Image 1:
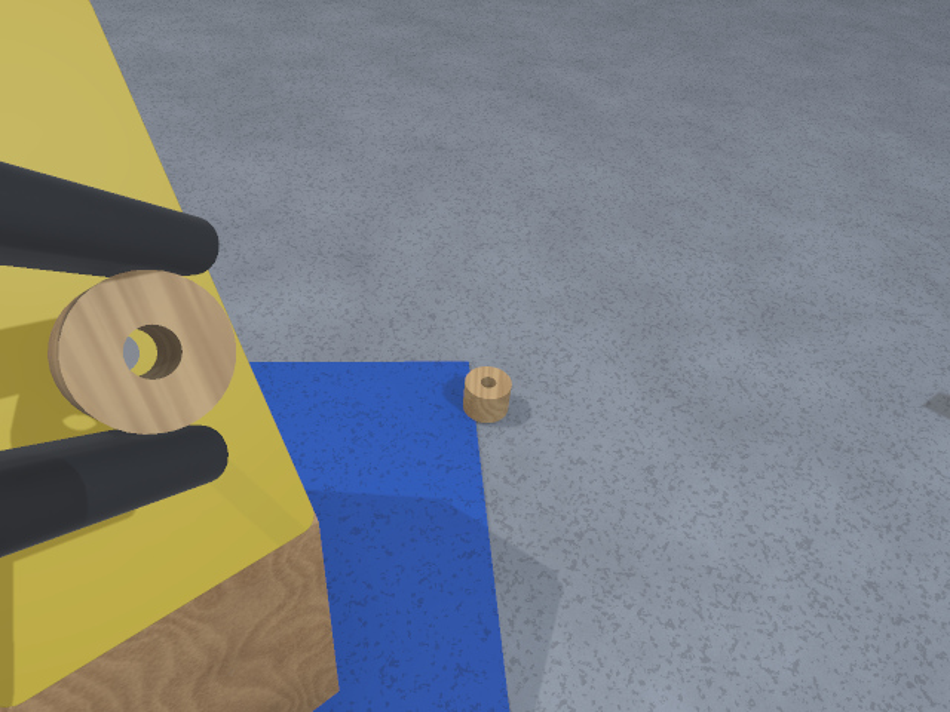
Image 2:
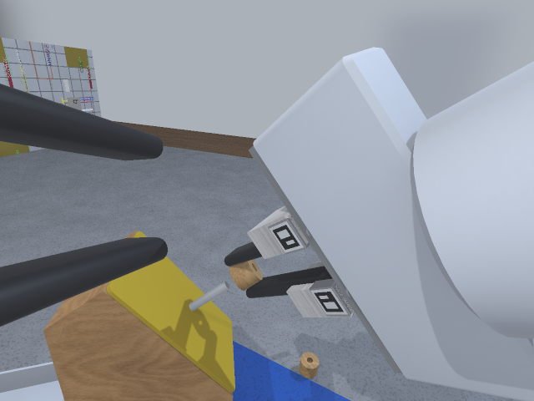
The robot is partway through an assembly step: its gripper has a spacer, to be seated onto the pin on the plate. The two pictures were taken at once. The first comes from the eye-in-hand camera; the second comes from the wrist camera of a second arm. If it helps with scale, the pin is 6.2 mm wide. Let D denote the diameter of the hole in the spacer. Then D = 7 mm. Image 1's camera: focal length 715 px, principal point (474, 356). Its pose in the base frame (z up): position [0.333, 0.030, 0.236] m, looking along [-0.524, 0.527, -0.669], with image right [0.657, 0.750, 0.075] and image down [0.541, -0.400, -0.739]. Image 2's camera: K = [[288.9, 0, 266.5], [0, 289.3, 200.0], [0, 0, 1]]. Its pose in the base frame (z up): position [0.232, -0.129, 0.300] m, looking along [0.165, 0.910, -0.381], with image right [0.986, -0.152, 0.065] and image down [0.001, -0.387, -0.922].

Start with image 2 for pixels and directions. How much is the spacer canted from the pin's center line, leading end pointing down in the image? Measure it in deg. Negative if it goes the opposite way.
0

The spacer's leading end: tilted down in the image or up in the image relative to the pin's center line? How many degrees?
0°

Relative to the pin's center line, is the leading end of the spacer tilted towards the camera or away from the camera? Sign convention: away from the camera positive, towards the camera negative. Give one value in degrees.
0

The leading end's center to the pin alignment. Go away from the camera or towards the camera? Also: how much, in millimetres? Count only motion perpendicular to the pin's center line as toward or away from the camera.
0 mm
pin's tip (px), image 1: (117, 353)
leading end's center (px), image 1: (131, 352)
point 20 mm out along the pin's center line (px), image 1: (142, 352)
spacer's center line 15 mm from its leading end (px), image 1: (152, 352)
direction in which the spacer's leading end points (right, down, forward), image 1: [-0.57, 0.00, 0.82]
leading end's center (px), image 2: (237, 278)
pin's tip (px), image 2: (227, 284)
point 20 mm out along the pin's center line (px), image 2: (249, 270)
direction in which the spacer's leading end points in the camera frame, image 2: [-0.83, 0.55, 0.09]
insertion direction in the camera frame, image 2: [-0.83, 0.55, 0.09]
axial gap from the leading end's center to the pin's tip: 9 mm
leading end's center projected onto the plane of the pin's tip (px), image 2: (227, 284)
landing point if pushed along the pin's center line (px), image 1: (120, 353)
